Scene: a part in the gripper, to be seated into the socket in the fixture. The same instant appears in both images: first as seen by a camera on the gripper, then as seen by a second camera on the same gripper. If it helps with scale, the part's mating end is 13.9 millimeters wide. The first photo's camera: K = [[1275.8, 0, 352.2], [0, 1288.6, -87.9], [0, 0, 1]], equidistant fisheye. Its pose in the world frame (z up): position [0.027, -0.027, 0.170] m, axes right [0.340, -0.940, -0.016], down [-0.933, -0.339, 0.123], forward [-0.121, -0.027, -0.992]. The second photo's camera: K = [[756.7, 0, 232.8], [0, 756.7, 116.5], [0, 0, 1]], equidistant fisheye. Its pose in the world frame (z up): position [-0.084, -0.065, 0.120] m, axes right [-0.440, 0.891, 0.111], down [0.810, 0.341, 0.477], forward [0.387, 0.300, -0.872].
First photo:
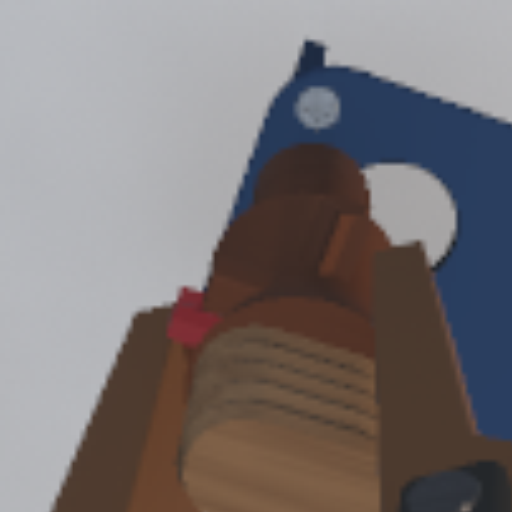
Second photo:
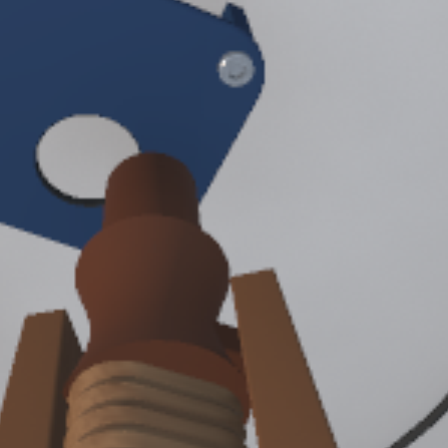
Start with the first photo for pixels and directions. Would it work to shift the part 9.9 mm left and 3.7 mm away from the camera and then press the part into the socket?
No. That move goes the wrong way. Swing the part's rear end 3.5° toward the camera, pivoting on its tip. Shift the part 9.9 mm right and 3.7 mm away from the camera. Then guide it straight in.
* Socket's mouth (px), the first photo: [392, 225]
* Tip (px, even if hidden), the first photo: [311, 194]
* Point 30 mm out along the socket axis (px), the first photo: [396, 332]
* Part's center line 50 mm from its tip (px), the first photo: [294, 423]
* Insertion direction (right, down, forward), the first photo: [0.02, -0.12, 0.99]
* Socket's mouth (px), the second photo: [88, 162]
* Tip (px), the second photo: [151, 190]
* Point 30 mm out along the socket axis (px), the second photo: [76, 296]
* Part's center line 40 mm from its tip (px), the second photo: [155, 374]
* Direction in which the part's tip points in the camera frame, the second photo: [-0.10, -0.42, 0.90]
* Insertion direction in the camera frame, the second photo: [-0.11, -0.48, 0.87]
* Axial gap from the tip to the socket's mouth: 0.6 mm
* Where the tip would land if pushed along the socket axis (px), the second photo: [151, 188]
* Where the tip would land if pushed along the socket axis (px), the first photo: [312, 192]
